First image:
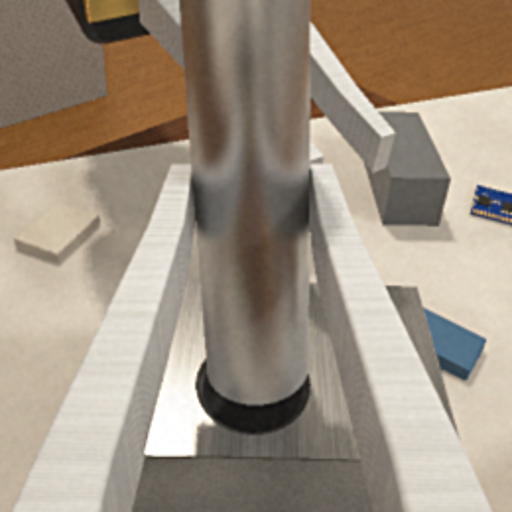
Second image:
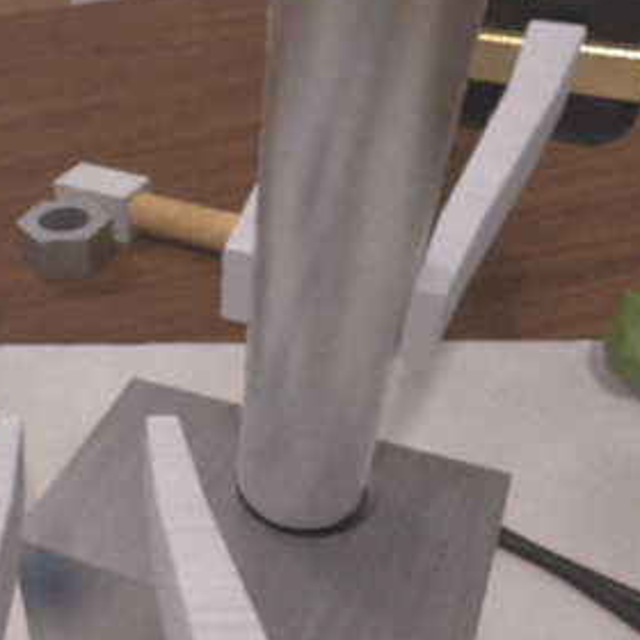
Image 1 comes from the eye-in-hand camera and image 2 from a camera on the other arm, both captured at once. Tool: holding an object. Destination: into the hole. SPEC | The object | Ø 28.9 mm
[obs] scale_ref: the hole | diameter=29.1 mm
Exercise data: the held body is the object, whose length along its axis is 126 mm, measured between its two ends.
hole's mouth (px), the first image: (253, 382)
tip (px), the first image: (257, 366)
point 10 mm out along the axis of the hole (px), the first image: (254, 359)
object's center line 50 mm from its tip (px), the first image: (252, 212)
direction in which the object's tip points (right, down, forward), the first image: [0.02, 0.92, 0.40]
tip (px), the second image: (300, 475)
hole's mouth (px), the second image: (305, 485)
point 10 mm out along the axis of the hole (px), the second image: (309, 454)
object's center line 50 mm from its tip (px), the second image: (325, 318)
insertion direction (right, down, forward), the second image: [0.05, 0.77, 0.63]
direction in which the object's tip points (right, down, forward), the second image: [0.06, 0.65, 0.76]
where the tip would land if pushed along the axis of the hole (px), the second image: (298, 490)
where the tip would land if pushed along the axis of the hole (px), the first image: (257, 376)

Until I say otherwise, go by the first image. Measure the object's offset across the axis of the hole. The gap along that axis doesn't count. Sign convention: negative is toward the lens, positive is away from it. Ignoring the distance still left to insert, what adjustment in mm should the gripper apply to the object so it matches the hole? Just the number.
-2

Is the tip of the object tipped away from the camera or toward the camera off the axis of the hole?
toward

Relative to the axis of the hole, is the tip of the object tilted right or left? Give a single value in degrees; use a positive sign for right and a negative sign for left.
4

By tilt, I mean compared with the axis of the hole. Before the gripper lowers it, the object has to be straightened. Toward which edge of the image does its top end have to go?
Right
